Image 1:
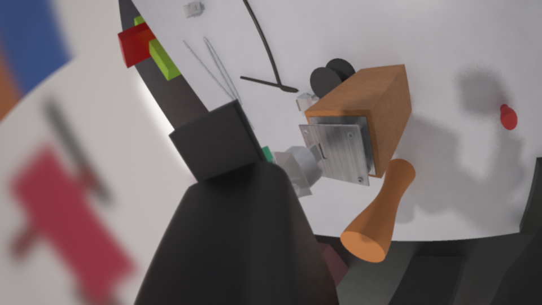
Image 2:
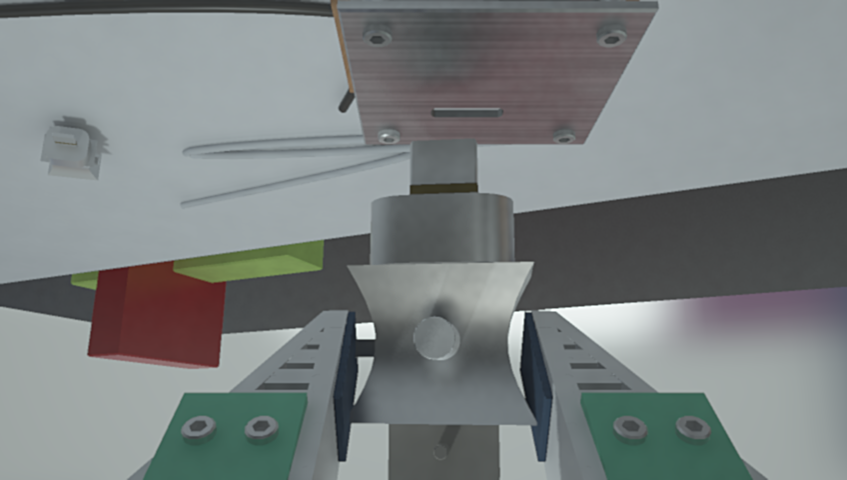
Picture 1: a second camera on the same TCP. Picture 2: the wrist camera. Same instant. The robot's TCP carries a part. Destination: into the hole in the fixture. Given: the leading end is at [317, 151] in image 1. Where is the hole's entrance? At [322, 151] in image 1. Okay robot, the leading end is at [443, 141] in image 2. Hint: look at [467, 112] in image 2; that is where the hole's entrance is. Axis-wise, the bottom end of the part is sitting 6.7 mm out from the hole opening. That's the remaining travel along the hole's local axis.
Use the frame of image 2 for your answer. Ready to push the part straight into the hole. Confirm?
No. Tilt the part's back end 5° to the near side, pivoting on its leading end. Roll it 7° clockwise, as seen from its back end. Shift the part 4.5 mm right and 1.8 mm to the far side. Then guide it straight in.

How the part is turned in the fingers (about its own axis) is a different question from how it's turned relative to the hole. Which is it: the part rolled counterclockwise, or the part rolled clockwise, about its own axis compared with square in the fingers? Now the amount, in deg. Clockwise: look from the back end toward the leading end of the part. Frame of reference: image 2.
Counterclockwise, 7°

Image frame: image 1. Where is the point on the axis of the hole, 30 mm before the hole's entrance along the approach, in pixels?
[297, 177]

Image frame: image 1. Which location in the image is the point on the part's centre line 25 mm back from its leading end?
[292, 173]

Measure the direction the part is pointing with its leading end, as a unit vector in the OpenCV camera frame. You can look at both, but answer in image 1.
[0.73, -0.55, 0.41]

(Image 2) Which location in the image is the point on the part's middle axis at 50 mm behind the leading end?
[445, 419]

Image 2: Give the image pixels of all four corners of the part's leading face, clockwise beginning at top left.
[411, 141], [475, 138], [475, 142], [413, 145]

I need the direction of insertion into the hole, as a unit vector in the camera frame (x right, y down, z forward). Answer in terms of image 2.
[0.00, -0.96, 0.28]

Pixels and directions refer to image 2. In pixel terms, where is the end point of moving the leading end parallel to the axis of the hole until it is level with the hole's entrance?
[443, 109]

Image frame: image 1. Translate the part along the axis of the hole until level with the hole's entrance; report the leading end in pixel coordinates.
[322, 146]

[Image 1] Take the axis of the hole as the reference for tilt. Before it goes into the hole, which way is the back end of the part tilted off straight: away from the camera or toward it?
The back end is tilted 4° away from the camera.

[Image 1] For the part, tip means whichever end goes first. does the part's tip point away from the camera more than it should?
no

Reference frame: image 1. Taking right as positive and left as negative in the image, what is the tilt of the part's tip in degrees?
4°
